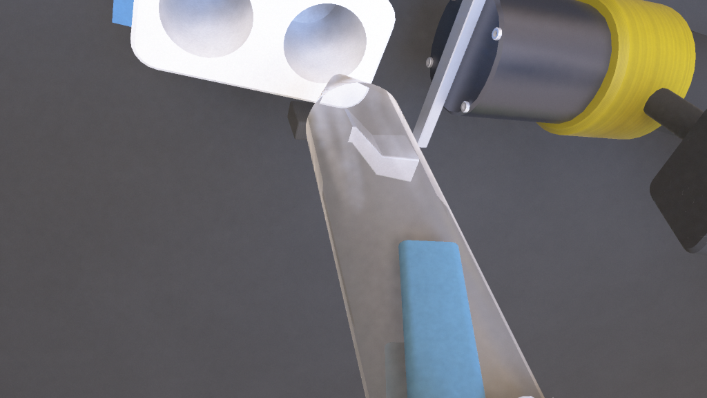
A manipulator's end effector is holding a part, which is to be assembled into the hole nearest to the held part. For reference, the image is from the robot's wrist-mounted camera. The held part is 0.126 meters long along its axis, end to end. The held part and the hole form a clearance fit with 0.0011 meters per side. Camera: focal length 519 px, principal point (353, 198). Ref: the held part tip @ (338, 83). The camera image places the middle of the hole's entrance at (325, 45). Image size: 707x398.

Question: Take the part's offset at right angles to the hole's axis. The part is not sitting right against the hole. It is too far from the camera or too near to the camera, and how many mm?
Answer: Too far from the camera, by 0.9 mm.
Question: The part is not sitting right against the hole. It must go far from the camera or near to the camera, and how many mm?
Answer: Near to the camera, by 0.9 mm.
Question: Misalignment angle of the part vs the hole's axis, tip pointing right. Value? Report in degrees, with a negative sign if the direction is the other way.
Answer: 0
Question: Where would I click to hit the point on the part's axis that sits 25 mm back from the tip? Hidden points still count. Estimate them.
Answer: (354, 127)
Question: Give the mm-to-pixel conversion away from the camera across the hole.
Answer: 2.7
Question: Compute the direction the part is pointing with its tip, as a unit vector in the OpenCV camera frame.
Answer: [-0.19, -0.65, 0.74]
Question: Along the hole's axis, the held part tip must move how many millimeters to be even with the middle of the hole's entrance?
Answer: 26.5 mm
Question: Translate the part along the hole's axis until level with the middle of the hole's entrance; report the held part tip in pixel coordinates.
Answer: (326, 47)
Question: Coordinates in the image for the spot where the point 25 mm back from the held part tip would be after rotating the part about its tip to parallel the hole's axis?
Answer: (353, 126)
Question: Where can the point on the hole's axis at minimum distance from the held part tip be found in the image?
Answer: (338, 81)
